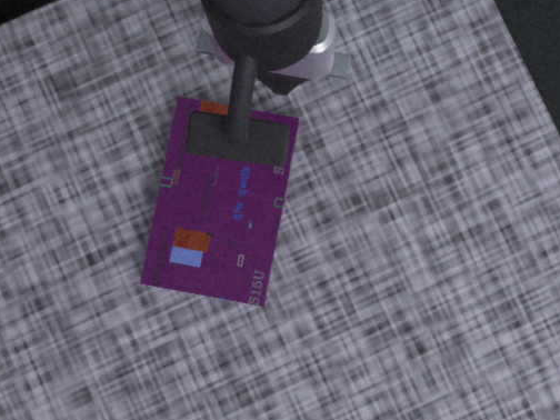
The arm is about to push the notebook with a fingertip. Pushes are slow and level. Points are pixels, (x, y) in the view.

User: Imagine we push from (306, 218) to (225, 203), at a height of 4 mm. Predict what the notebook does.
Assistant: It slides along with almost no turn.
